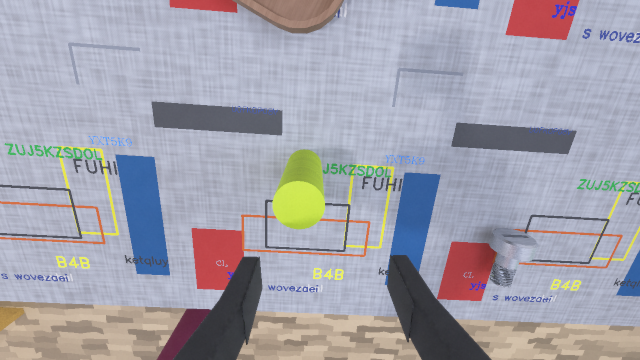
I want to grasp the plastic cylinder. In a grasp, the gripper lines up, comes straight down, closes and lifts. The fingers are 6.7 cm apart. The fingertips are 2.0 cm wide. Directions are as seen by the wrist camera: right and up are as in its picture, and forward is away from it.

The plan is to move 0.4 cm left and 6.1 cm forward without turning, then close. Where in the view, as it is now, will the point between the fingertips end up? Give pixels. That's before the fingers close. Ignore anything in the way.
(318, 244)

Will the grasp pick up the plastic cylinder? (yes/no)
no
